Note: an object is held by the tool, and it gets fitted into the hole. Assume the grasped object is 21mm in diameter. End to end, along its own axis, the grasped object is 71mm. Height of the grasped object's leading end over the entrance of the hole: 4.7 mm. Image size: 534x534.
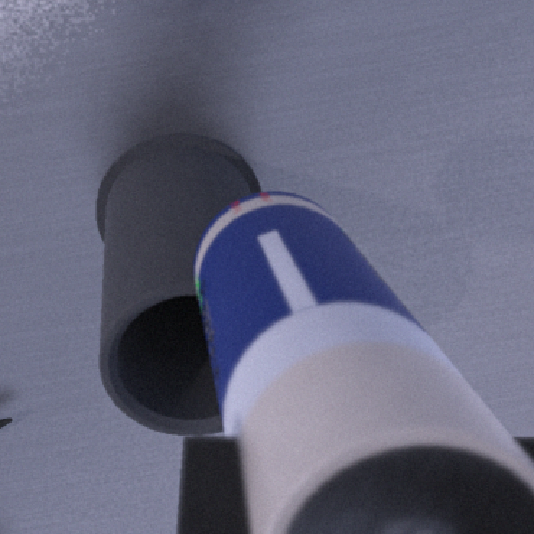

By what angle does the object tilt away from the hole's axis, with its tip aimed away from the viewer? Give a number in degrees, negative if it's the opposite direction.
15
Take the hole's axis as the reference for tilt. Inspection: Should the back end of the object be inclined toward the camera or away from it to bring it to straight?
The back end should be inclined 15° away from the camera.
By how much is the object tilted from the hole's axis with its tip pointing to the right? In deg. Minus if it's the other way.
-2
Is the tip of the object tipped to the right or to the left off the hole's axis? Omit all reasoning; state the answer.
left
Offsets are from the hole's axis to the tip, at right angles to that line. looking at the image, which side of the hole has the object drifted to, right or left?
right
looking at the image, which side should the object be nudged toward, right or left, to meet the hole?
left
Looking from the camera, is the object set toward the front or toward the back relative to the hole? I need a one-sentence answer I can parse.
It is set toward the front.
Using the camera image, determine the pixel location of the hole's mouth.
[193, 364]
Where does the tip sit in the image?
[272, 267]
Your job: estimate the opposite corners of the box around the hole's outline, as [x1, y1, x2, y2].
[116, 299, 270, 424]
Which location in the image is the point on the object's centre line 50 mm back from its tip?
[352, 438]
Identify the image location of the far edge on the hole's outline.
[204, 423]
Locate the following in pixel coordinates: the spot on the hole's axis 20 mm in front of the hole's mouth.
[202, 460]
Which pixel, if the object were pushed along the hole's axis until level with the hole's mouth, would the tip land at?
[267, 248]
